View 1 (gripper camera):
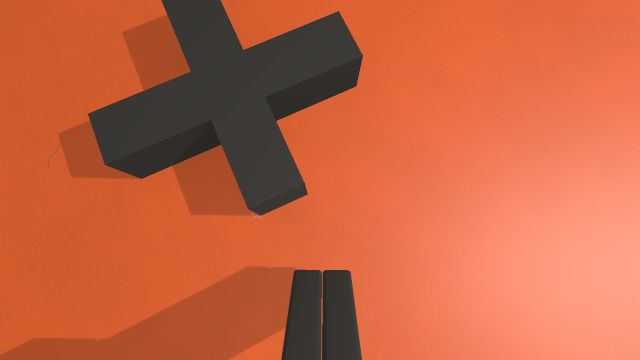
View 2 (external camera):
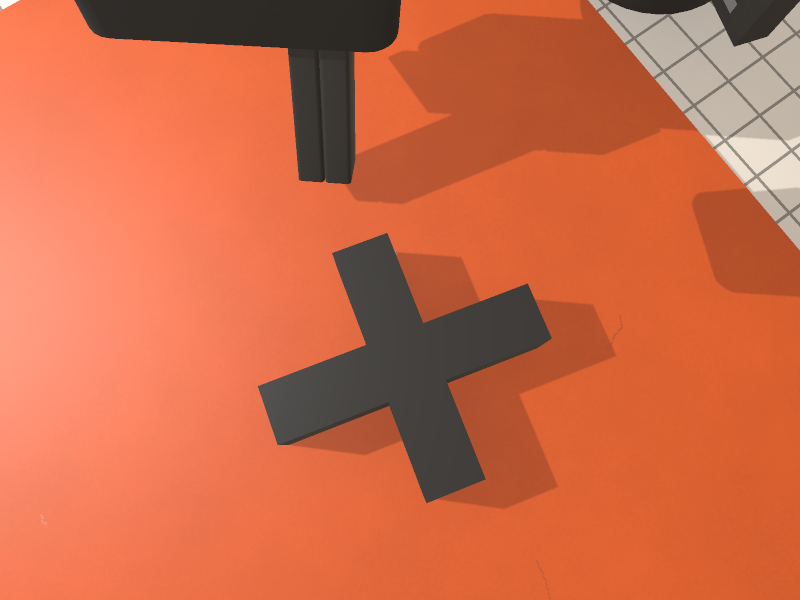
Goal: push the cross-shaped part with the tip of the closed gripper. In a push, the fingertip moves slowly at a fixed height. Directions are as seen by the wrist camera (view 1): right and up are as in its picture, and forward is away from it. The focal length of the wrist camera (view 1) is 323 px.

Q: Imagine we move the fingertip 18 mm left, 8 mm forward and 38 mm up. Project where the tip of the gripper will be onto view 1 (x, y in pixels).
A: [265, 164]

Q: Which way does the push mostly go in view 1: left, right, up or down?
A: up

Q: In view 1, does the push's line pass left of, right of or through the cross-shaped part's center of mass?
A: Through it

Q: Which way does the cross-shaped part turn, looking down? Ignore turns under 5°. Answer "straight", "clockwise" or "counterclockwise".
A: straight

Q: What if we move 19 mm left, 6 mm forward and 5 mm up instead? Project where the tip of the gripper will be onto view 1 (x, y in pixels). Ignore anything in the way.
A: [261, 267]

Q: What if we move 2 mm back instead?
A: [322, 293]
